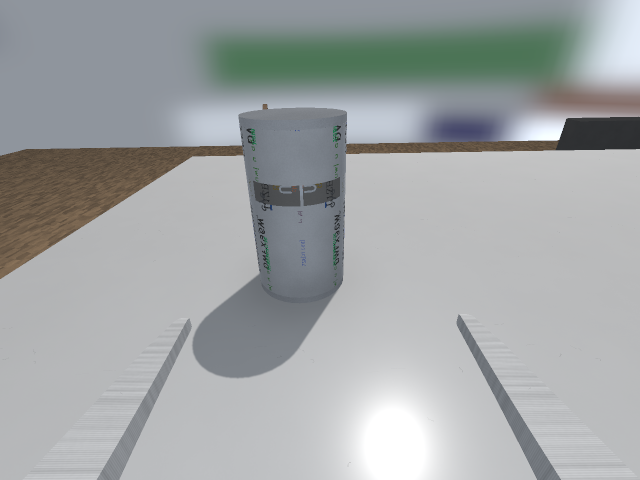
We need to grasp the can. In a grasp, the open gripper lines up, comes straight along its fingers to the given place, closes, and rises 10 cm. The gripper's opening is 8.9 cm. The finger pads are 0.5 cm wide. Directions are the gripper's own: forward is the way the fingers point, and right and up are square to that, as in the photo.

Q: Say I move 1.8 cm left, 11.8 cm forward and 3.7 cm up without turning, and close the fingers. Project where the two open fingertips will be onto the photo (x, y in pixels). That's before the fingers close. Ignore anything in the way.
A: (218, 140) and (363, 138)

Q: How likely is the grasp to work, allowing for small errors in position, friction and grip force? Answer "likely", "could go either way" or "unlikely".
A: likely
